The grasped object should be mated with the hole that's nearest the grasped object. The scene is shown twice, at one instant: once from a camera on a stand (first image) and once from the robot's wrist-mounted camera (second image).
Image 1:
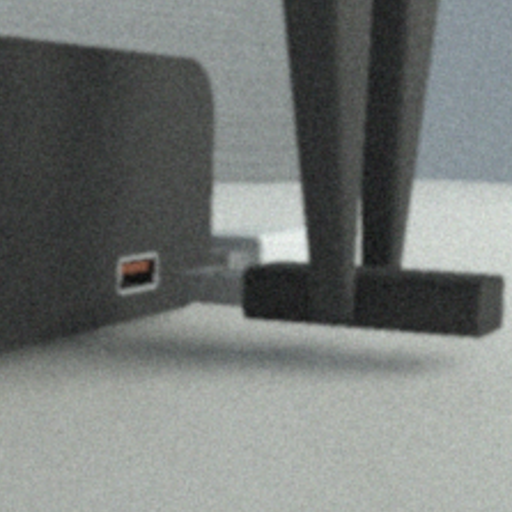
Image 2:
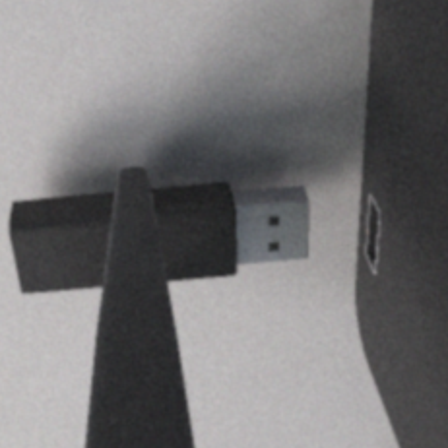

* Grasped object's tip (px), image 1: x=190, y=283
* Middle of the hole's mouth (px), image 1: x=137, y=273
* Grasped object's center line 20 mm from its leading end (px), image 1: x=309, y=292
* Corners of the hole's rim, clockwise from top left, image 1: x=120, y=261, x=155, y=255, x=155, y=284, x=119, y=291
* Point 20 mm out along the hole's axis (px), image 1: x=251, y=281
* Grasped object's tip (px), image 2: x=306, y=222
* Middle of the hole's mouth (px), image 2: x=372, y=234
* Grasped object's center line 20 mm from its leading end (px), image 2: x=185, y=233
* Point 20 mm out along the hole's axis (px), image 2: x=252, y=245
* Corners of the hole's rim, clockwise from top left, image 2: x=370, y=196, x=379, y=213, x=375, y=272, x=366, y=253
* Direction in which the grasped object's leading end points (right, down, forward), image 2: [1.00, -0.09, -0.02]
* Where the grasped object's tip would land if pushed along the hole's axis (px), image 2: x=372, y=216
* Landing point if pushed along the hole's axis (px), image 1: x=128, y=278

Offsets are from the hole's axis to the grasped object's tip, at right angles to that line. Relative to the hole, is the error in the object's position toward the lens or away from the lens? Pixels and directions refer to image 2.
Toward the lens

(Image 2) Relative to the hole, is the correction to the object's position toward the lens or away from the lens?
Away from the lens

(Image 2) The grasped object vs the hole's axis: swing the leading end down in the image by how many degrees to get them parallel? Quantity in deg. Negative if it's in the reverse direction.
0

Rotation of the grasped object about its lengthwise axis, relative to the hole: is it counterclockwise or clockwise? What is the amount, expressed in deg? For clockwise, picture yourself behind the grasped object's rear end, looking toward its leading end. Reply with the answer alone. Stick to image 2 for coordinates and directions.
0°

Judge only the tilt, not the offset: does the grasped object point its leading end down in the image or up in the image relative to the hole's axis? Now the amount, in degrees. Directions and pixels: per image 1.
0°
